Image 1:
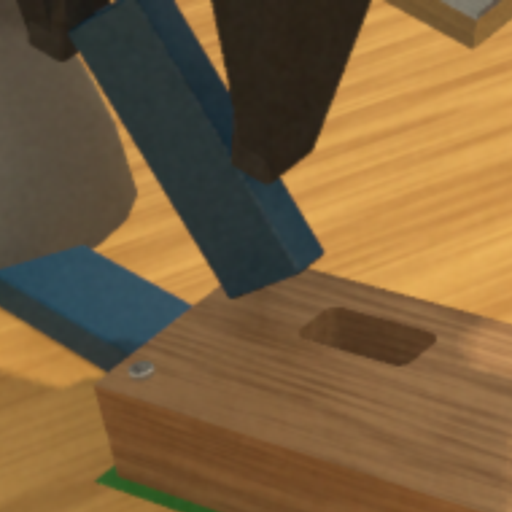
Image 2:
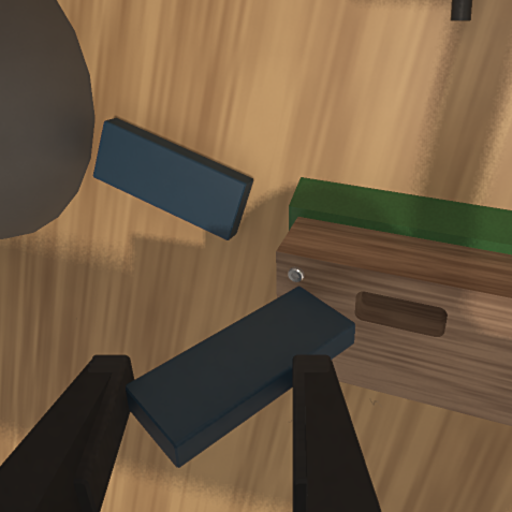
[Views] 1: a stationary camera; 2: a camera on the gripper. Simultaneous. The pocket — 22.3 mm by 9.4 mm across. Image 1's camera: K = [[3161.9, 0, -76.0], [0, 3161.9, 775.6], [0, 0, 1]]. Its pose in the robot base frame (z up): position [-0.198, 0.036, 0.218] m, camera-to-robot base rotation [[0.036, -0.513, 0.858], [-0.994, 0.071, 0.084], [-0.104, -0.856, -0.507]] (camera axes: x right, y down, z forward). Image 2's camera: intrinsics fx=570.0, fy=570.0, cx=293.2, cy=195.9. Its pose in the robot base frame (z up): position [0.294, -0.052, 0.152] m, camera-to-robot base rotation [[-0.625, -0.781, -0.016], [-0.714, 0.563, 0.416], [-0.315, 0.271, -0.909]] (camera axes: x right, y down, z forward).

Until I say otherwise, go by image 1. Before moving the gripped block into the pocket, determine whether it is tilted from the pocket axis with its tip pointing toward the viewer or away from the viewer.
Toward
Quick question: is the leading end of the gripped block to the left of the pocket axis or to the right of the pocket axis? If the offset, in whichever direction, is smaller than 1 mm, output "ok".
Left
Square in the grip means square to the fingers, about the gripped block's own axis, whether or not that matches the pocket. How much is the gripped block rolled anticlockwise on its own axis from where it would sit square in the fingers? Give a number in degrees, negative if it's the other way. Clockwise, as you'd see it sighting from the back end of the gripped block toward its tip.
-1
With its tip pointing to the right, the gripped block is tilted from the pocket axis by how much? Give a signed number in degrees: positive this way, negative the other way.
19
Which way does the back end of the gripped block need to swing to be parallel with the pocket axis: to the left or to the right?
Right
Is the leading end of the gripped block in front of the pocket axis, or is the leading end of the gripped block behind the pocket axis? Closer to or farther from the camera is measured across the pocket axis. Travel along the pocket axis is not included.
Behind
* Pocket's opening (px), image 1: x=366, y=335
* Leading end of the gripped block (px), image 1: x=277, y=277
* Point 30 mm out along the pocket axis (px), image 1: x=332, y=165
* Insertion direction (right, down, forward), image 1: [0.26, 0.75, 0.61]
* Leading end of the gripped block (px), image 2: x=326, y=313
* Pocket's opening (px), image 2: x=399, y=314
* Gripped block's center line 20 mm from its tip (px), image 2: x=263, y=353
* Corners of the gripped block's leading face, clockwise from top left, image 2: x=298, y=284, x=356, y=322, x=355, y=344, x=298, y=304
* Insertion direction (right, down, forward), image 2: [0.32, -0.47, 0.82]
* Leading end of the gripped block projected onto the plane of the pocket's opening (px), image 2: x=332, y=298
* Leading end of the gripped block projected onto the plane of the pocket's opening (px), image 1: x=284, y=310
